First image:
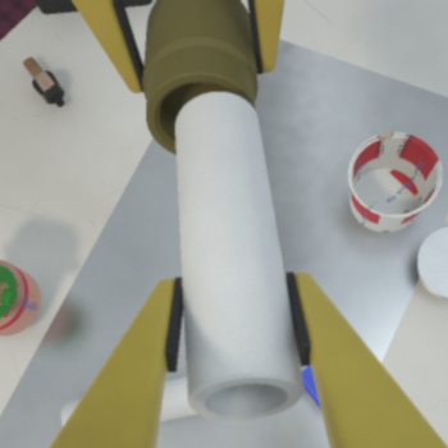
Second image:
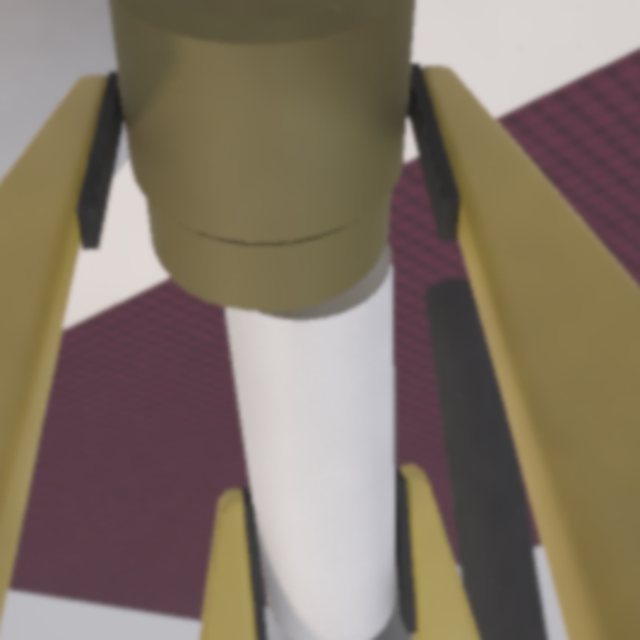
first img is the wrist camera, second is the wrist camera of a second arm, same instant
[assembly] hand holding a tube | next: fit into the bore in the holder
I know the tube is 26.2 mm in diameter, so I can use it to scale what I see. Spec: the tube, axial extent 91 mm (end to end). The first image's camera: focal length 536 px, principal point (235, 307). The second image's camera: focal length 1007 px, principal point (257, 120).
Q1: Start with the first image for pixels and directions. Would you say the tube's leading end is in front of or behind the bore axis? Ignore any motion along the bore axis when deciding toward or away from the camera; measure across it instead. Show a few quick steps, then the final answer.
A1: The first image: leading end at (217, 128), bore at (201, 121)
The second image: leading end at (304, 257), bore at (268, 224)
Let g be the gap along the axis, d the offset away from the first image's camera, and s the offset to the right in the first image
s ≈ 5.1 mm
In the first image it looks 2.1 mm out along the axis: 0.66 g + 0.75 d - 0.02 s = 2.1
In the second image it looks 5.1 mm out along the axis: 0.73 g - 0.67 d - 0.12 s = 5.1
Solving: g = 5.8 mm, d = -2.2 mm
=> In front
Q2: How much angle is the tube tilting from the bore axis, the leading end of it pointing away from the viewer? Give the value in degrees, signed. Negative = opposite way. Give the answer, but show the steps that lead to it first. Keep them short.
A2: Leading end at (217, 128)
50 mm back along its center line: (230, 254)
If it were straight, that would be at (221, 260)
The difference has a component of 5.2 px toward the viewer
At about 2.14 px/mm, that's 5.2 / 2.14 = 2.4 mm
Its rear end leans asin(2.4 / 50) = 3° that way, so its leading end points away from the viewer
=> +3
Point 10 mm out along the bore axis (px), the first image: (201, 143)
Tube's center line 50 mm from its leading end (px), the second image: (320, 462)
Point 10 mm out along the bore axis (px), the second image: (270, 272)
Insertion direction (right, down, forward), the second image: [-0.03, -0.80, -0.60]
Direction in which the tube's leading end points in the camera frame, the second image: [-0.08, -0.82, -0.57]
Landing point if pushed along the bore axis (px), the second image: (304, 229)
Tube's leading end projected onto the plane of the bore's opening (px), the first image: (216, 115)
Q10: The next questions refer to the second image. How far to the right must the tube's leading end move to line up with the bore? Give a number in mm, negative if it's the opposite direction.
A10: -5.4
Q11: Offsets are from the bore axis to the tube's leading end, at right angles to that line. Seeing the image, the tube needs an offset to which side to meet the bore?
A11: The left
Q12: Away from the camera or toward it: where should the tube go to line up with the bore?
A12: Away from it
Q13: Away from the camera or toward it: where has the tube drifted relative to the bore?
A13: Toward it
